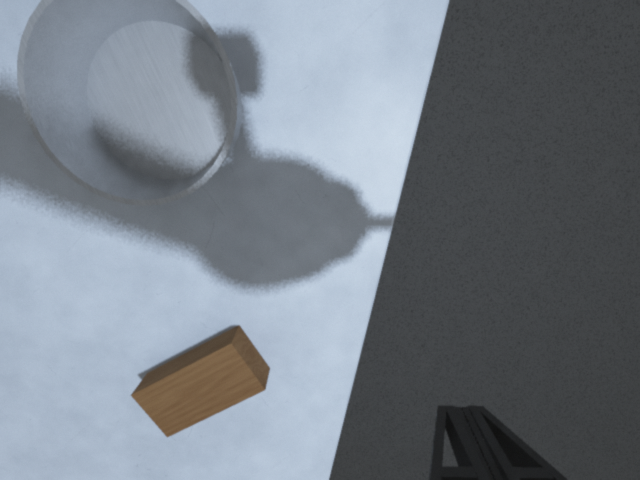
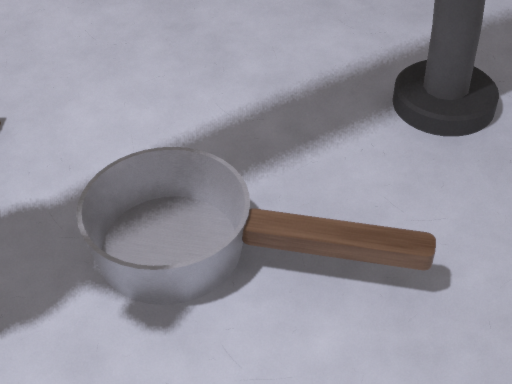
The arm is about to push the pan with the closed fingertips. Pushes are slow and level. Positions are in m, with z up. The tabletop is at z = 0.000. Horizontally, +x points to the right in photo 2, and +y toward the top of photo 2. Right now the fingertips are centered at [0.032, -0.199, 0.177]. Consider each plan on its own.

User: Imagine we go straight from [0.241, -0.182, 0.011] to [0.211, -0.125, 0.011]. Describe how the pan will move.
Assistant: It slides, and turns counterclockwise by about 15° (seen from above).

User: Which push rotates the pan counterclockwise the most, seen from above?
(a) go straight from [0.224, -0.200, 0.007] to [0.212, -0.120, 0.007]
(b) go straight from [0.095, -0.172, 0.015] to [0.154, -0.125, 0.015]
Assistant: (a)

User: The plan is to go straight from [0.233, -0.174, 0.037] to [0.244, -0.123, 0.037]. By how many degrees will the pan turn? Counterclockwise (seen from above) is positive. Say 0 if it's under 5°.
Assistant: 21
